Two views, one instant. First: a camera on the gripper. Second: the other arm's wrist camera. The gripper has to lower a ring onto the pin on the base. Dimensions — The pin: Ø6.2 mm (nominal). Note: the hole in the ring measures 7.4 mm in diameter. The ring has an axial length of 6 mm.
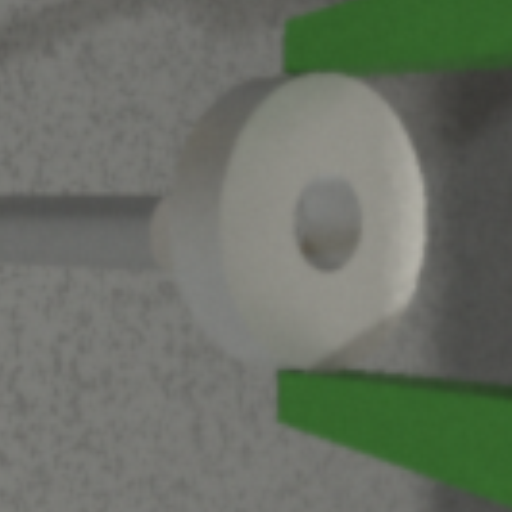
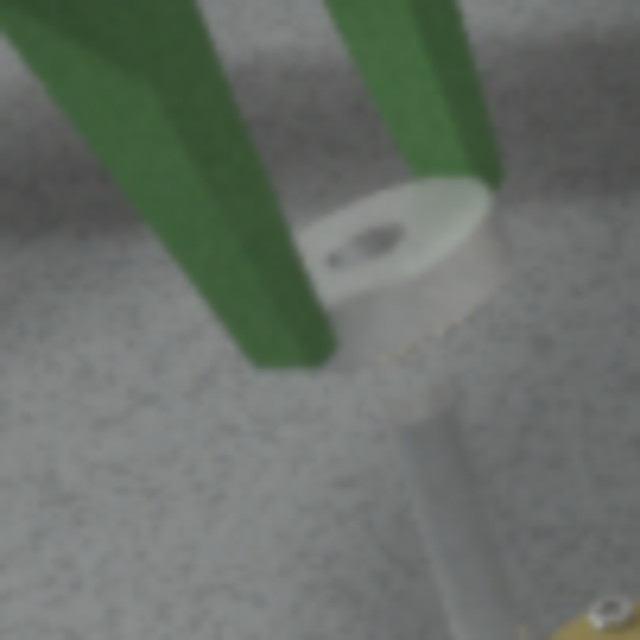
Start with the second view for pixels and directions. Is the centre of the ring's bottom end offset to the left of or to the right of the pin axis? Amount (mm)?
right, 0.7 mm

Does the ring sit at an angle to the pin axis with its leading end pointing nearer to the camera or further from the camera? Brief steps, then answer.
If it were straight, the ring would be seen about 59° from end-on
It's seen about 69° from end-on
Its rear end leans 69 - 59 = 10° further from the camera, so its leading end points nearer to the camera
Final answer: nearer
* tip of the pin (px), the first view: (171,233)
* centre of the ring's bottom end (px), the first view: (273,221)
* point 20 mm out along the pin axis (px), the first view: (402,239)
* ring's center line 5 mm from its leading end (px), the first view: (322,222)
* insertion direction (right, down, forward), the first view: [-0.76, -0.01, 0.65]
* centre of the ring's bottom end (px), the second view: (396,303)
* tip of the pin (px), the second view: (418,402)
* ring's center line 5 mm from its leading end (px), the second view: (370,252)
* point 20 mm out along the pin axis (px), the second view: (356,202)
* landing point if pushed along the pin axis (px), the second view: (424,394)
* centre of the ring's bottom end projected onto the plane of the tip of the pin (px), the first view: (171,219)

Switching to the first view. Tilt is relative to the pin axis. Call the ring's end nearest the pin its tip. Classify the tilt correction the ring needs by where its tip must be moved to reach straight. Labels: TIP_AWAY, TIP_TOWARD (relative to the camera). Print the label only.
TIP_TOWARD

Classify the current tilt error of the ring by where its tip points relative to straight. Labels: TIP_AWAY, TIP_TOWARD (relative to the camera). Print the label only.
TIP_AWAY
